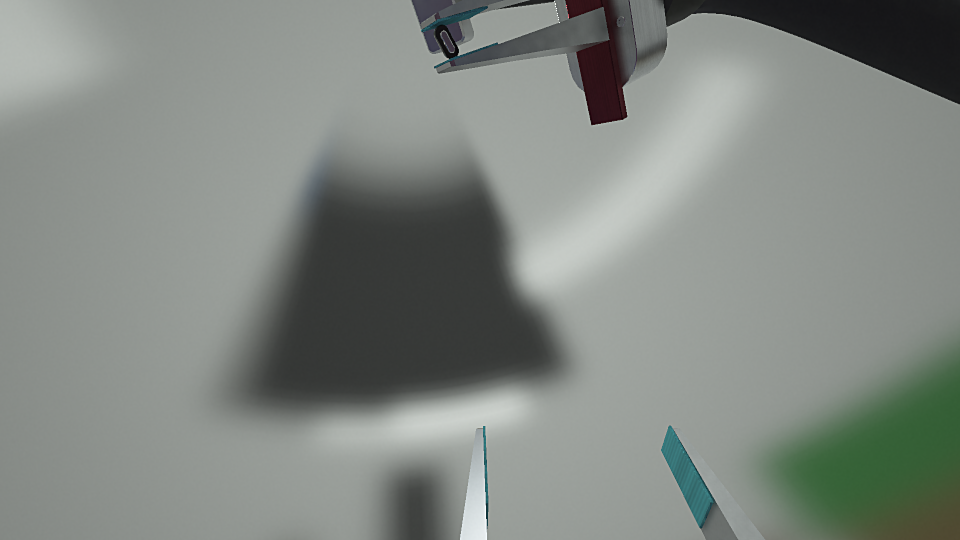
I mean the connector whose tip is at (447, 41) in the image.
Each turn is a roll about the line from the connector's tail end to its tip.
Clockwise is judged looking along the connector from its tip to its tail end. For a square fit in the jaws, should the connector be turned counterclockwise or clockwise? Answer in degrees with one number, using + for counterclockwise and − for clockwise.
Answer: -12
